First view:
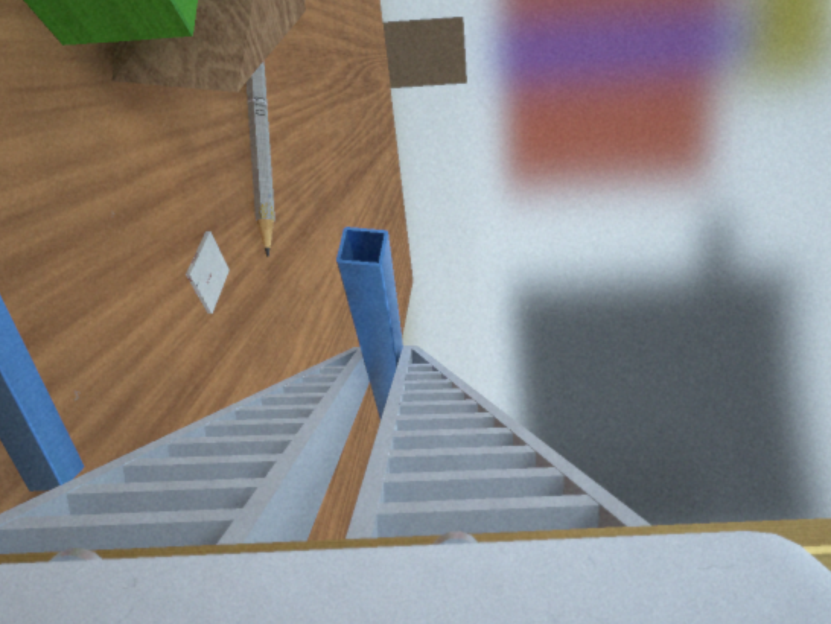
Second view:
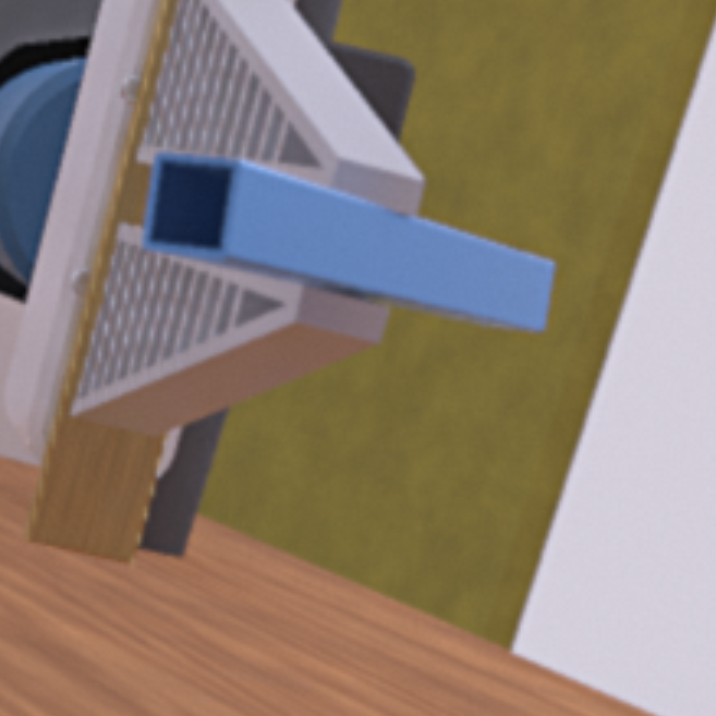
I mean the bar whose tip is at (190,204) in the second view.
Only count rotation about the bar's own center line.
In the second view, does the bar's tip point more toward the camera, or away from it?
toward
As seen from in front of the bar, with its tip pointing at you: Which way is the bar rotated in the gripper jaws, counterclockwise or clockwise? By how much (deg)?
counterclockwise, 7°
